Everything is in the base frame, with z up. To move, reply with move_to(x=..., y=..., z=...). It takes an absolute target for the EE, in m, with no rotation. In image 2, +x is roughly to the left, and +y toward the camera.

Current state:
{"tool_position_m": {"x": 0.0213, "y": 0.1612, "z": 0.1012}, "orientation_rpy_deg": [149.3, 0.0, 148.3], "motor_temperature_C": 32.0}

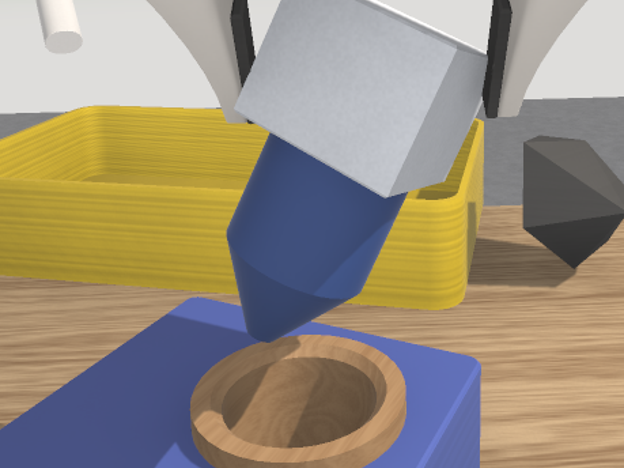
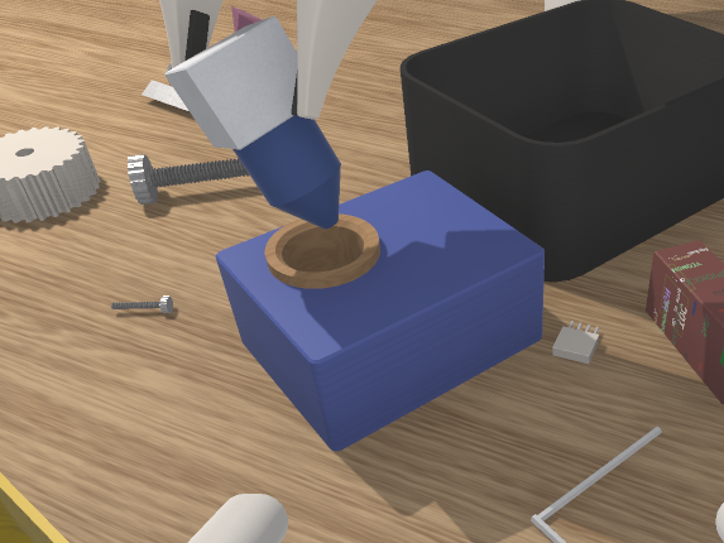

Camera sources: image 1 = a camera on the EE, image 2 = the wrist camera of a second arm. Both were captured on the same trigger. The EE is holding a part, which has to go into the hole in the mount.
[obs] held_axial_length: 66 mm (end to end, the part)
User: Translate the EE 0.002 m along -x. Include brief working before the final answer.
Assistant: Now at {"x": 0.0213, "y": 0.1612, "z": 0.1012}
Move by {"x": -0.0020, "y": 0.0000, "z": 0.0000}
x: 0.0213 - 0.0020 = 0.0193
y: 0.1612 + 0.0000 = 0.1612
z: 0.1012 + 0.0000 = 0.1012
So: move_to(x=0.0193, y=0.1612, z=0.1012)

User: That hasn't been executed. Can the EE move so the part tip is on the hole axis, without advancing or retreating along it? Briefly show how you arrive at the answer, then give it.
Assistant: Now at {"x": 0.0213, "y": 0.1612, "z": 0.1012}
Move by {"x": 0.0052, "y": -0.0050, "z": 0.0000}
x: 0.0213 + 0.0052 = 0.0265
y: 0.1612 - 0.0050 = 0.1562
z: 0.1012 + 0.0000 = 0.1012
So: move_to(x=0.0265, y=0.1562, z=0.1012)
